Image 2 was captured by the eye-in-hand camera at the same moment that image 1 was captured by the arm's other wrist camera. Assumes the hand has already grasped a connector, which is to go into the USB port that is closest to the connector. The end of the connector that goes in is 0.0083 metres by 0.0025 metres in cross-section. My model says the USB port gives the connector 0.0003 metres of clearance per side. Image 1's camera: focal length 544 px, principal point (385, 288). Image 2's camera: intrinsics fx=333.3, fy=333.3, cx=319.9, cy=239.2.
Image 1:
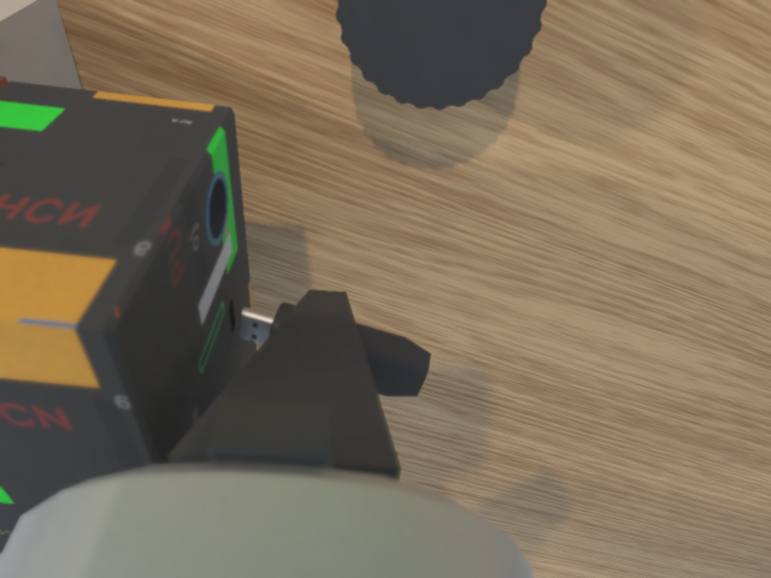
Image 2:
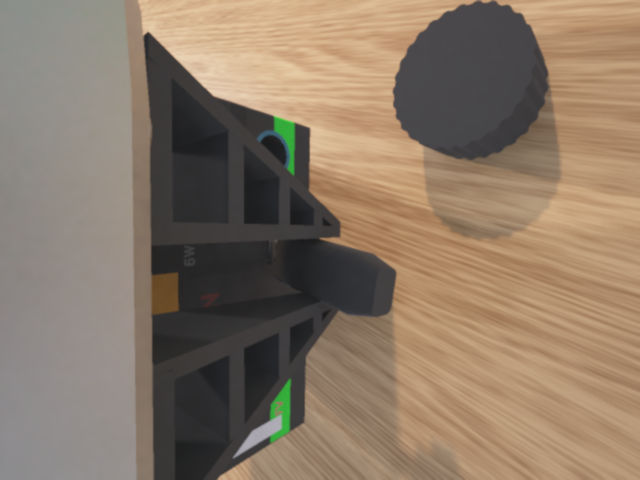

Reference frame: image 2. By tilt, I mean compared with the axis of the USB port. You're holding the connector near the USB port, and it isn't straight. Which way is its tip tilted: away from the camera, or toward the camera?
away

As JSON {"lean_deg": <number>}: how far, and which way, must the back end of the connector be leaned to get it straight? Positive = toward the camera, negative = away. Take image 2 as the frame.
{"lean_deg": -6}

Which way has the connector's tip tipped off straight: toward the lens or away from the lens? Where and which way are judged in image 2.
Away from the lens, by 6°.

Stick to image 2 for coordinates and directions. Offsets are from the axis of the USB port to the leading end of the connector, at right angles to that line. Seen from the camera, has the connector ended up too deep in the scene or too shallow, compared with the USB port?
Too shallow

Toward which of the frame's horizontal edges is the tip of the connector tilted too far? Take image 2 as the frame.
Toward the top edge

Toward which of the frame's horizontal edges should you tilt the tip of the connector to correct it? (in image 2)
Toward the bottom edge
